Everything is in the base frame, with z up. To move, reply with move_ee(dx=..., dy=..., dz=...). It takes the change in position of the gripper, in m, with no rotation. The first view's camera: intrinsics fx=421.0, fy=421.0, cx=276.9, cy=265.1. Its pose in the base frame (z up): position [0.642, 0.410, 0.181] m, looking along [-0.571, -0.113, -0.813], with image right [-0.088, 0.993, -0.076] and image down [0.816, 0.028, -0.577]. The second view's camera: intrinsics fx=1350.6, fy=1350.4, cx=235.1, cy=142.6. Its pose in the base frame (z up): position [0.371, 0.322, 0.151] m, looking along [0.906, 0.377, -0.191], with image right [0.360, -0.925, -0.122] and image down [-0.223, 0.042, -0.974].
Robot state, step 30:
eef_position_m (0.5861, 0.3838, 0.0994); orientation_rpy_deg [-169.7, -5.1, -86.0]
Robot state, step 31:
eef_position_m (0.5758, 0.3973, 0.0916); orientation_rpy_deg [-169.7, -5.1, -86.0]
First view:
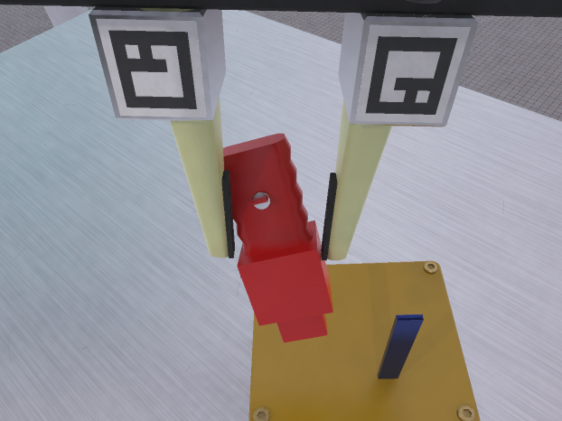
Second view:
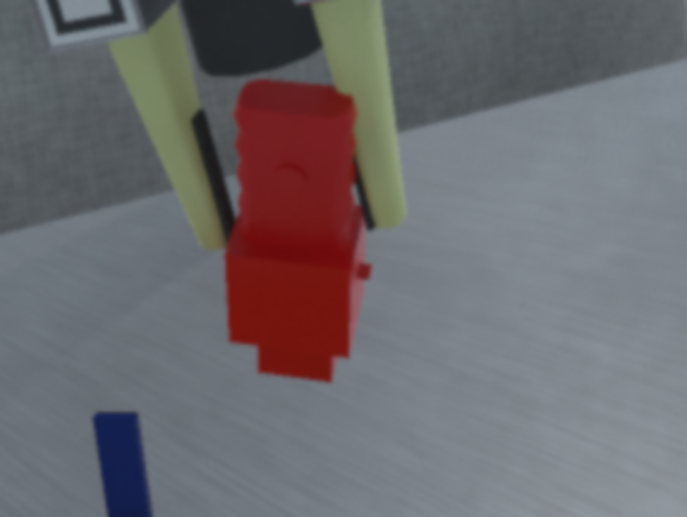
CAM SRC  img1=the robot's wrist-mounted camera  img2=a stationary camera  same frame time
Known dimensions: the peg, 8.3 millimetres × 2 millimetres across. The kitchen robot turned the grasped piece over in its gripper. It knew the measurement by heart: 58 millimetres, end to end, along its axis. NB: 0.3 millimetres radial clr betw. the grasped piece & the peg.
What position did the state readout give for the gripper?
(0.5758, 0.3973, 0.0916)
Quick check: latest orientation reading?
[-169.7, -5.1, -86.0]
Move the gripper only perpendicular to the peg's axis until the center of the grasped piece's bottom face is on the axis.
move_ee(dx=-0.0101, dy=0.0327, dz=0.0000)
